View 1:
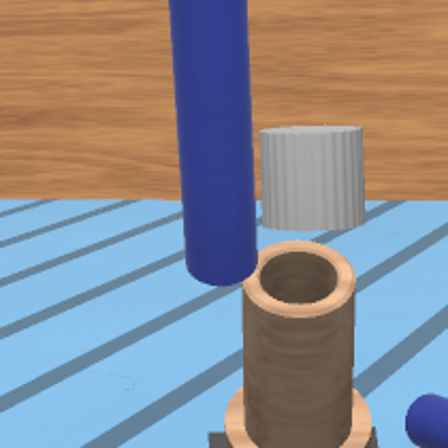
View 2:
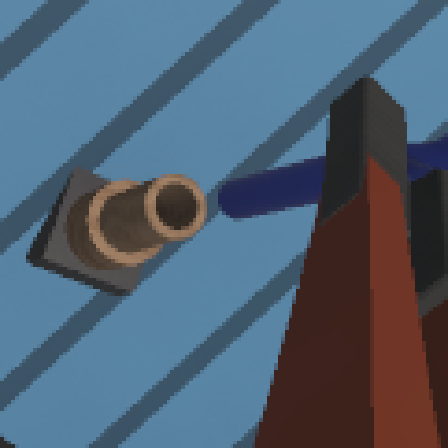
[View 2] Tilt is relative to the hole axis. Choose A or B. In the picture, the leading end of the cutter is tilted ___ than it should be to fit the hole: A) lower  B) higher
B

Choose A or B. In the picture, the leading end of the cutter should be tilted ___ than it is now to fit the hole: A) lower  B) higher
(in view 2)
A

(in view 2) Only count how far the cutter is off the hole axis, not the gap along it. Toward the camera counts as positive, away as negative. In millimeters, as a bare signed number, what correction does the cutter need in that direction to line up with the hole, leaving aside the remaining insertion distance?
8.0

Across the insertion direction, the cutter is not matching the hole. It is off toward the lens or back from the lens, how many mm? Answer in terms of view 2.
Back from the lens, 8.0 mm.
